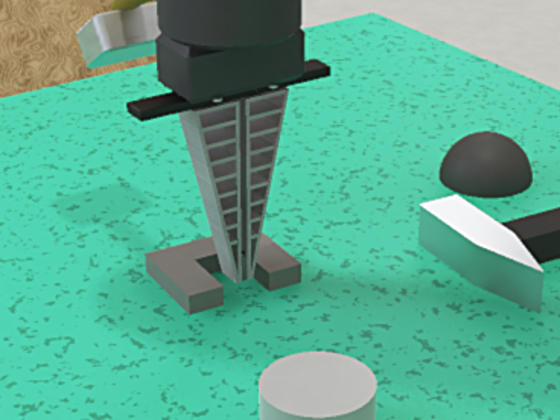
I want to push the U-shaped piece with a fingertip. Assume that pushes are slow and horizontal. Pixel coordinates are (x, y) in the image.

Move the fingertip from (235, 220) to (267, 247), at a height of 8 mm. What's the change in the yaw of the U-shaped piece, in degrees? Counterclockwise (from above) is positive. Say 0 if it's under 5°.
-28
